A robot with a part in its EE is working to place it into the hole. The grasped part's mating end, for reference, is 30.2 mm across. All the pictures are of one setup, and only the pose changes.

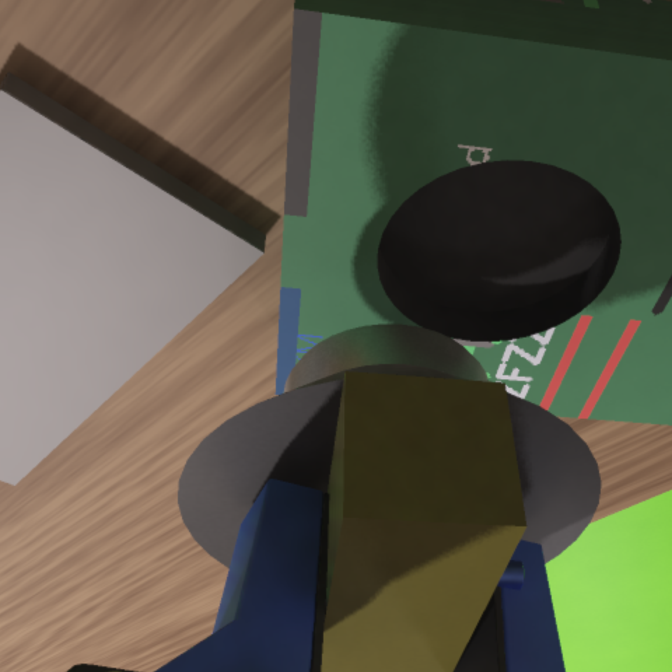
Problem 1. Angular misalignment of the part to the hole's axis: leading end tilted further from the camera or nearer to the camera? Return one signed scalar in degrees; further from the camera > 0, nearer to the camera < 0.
+2
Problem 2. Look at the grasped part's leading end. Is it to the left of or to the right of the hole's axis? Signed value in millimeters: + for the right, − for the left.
-17.1
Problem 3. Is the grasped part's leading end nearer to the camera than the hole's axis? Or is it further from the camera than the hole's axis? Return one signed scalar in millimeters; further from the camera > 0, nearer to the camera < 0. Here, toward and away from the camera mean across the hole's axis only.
+12.7
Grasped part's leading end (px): (387, 392)
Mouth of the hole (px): (498, 261)

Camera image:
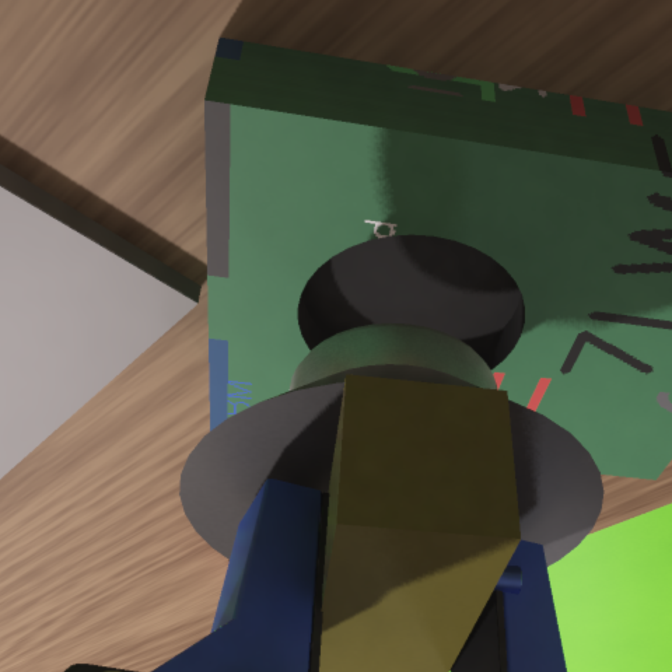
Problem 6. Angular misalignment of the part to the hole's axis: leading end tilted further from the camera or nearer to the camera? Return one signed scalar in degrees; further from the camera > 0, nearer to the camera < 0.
0
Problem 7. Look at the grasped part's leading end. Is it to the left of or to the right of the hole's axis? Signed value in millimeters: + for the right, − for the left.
-2.5
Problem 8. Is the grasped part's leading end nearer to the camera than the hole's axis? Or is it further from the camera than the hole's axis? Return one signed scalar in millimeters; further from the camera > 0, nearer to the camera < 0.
+2.5
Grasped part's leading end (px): (393, 390)
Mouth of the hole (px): (411, 322)

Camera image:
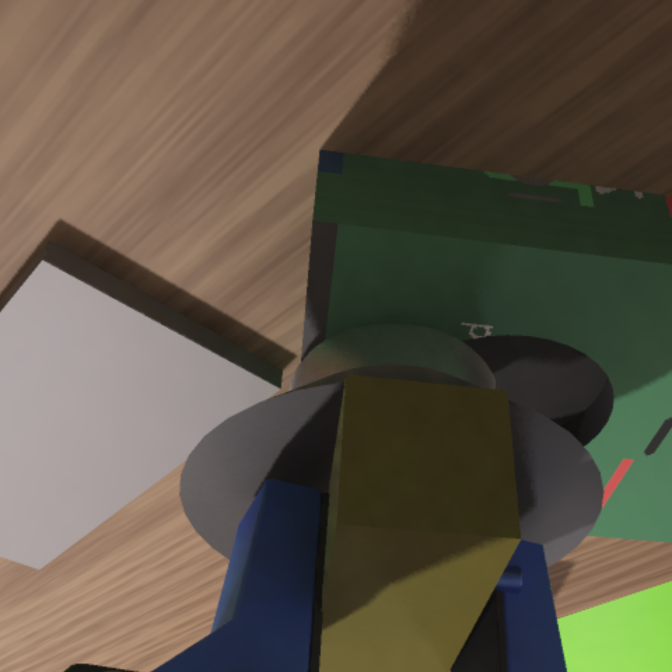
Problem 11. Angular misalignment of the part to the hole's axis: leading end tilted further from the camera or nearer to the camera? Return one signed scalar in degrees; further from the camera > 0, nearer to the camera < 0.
0
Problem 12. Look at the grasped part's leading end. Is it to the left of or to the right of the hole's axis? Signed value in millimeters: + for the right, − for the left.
-15.6
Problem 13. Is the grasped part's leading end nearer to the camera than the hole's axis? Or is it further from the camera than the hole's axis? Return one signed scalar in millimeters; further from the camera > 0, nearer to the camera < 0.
-6.5
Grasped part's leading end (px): (393, 390)
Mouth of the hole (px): (498, 411)
